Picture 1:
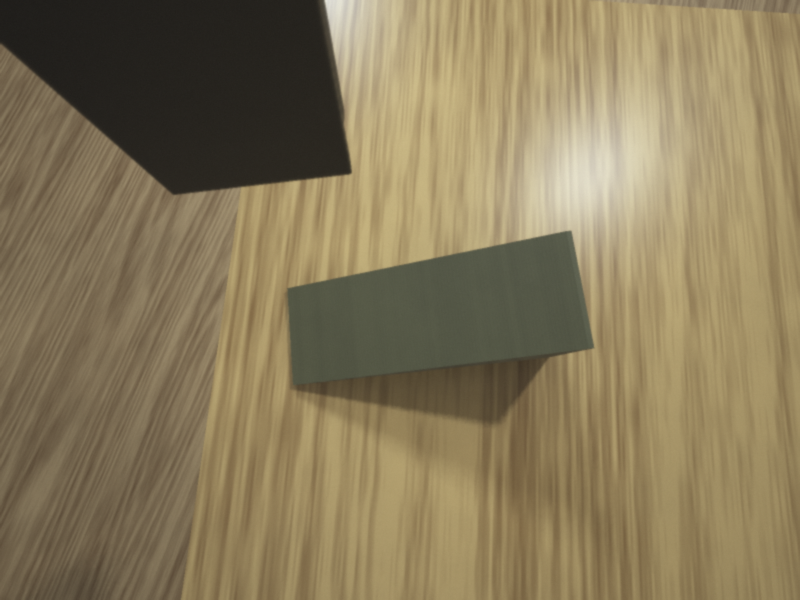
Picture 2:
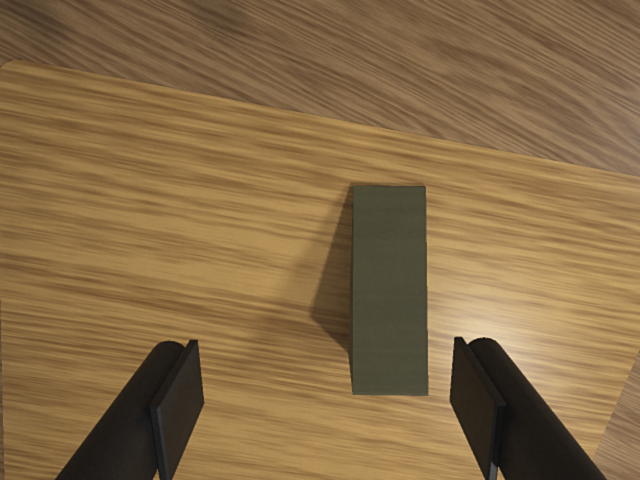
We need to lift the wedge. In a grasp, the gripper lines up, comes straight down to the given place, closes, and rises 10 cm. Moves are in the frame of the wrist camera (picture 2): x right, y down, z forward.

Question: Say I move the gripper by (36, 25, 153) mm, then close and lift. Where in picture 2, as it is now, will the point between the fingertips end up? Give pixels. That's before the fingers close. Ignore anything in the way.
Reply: (377, 336)

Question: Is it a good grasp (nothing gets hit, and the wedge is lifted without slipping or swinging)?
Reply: Yes

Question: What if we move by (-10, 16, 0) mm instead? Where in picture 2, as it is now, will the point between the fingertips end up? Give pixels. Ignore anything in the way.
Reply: (292, 424)

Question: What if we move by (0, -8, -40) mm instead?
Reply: (328, 389)

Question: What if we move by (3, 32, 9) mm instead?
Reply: (335, 463)

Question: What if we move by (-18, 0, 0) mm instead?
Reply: (264, 370)

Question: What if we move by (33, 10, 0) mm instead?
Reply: (438, 406)

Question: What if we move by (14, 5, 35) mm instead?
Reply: (361, 355)
